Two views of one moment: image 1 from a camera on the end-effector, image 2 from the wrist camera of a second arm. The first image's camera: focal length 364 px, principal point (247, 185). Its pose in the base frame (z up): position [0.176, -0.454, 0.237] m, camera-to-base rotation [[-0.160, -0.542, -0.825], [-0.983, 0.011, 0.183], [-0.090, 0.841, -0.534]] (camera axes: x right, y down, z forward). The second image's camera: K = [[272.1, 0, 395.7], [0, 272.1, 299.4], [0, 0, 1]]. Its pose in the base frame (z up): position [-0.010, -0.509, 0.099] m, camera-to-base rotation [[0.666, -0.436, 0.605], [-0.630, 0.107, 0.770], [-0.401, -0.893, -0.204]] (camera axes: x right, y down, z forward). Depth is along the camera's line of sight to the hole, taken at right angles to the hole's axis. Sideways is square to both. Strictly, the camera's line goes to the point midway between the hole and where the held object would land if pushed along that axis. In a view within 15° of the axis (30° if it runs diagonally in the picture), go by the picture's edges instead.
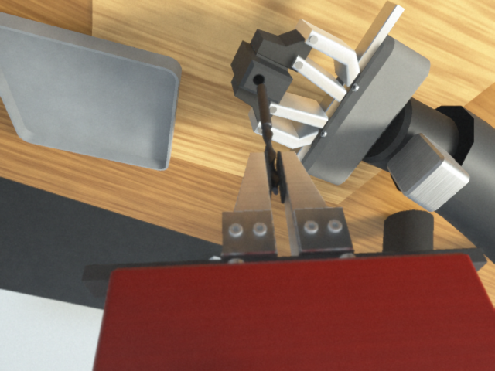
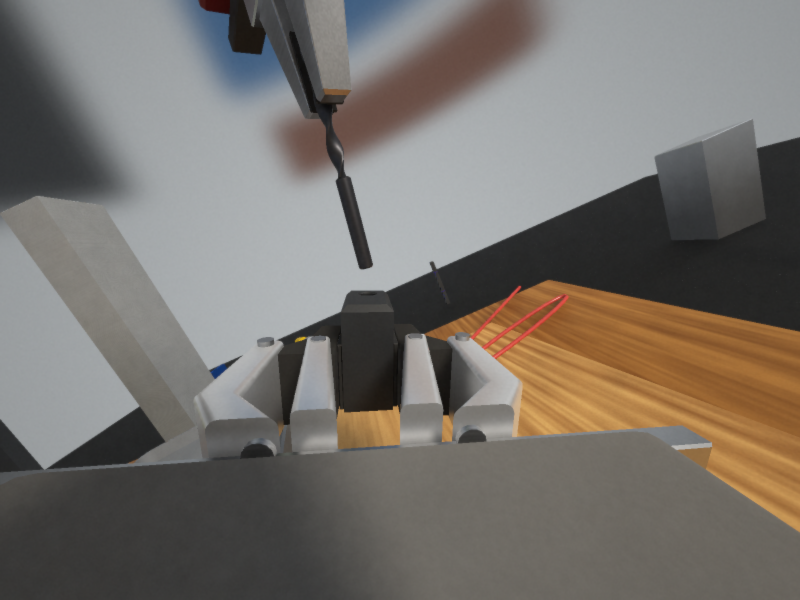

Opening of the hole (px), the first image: (258, 80)
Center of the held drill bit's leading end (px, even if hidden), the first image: (261, 87)
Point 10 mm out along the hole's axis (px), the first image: (262, 87)
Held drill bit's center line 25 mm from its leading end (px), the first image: (265, 119)
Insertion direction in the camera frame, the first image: [-0.16, -0.60, 0.78]
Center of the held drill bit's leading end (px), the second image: (366, 267)
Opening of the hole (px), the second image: (367, 293)
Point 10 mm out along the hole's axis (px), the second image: (367, 266)
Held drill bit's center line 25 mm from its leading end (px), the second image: (347, 195)
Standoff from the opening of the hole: 9.4 mm
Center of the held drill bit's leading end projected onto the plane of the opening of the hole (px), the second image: (366, 293)
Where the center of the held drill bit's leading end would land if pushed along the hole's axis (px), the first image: (258, 80)

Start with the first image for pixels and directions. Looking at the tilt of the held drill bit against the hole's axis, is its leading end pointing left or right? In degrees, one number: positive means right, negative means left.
+10

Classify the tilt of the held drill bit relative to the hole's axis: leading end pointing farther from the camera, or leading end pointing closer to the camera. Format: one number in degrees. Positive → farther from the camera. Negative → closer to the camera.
-10

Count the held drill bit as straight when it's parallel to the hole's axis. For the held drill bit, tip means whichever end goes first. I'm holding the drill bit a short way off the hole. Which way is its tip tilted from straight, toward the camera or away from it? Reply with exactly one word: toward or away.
toward
